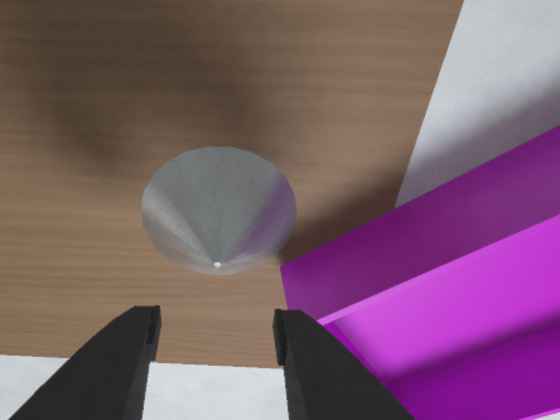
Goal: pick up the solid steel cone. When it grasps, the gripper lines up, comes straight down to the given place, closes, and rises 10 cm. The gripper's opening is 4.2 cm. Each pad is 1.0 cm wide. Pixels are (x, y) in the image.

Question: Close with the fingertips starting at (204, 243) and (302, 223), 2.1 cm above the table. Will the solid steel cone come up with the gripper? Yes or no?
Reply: No
